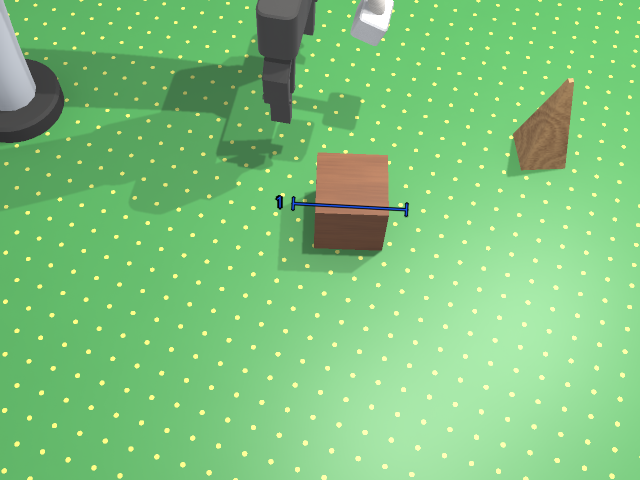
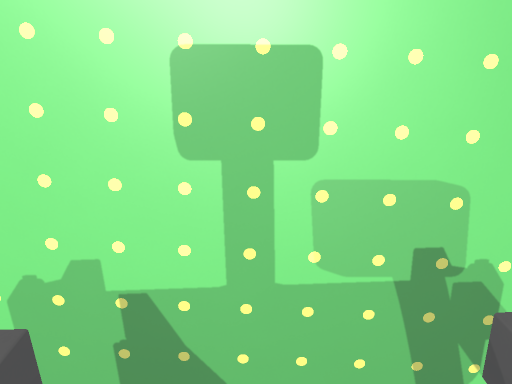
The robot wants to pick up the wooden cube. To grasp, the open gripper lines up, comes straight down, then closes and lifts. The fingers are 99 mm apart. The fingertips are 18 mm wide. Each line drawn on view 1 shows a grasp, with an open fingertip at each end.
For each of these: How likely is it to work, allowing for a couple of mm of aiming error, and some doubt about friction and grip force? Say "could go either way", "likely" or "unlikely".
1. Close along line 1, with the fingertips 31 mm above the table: likely
